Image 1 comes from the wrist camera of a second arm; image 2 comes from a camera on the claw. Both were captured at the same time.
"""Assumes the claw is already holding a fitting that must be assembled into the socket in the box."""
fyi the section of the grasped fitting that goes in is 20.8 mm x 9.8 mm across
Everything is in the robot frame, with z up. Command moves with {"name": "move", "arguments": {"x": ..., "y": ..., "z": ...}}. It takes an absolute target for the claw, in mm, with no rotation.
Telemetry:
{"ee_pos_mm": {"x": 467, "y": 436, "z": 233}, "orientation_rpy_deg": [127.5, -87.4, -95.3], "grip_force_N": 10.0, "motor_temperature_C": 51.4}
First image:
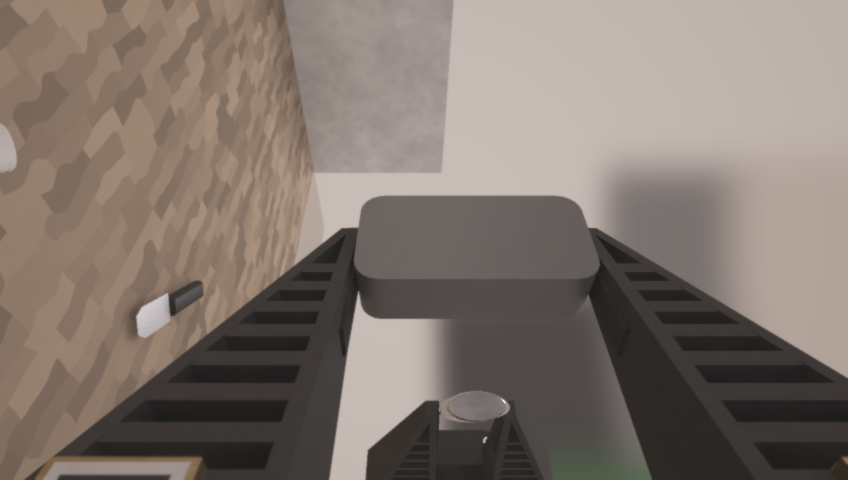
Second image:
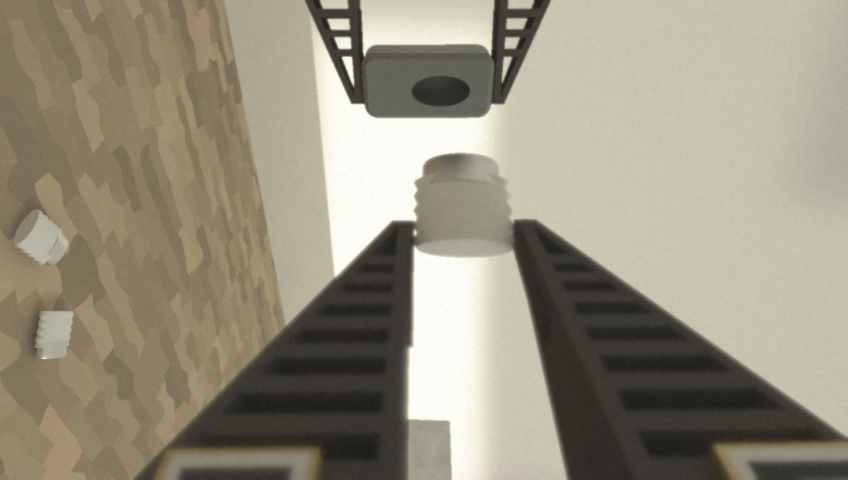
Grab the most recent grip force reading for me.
10.0 N
